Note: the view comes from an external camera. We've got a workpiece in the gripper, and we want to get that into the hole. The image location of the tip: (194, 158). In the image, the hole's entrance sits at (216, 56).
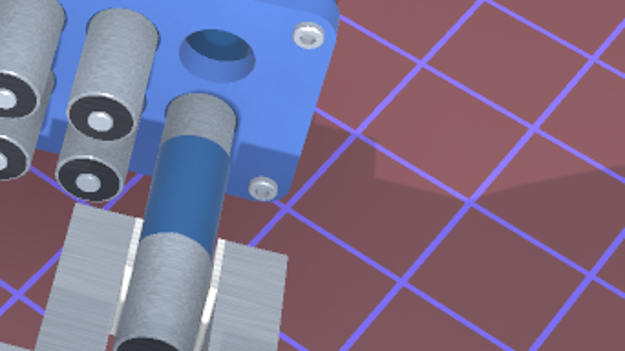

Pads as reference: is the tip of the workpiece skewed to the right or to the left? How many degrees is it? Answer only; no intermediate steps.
0°

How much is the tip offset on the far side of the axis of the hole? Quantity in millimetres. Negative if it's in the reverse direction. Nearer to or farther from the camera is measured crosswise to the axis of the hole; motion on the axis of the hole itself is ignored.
+5.1

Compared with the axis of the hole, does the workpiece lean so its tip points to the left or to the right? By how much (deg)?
0°
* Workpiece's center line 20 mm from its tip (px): (178, 234)
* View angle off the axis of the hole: 46°
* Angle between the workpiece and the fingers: 16°
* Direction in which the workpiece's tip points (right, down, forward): [0.28, -0.70, 0.66]
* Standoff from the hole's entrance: 23.8 mm
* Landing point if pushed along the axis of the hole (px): (213, 73)
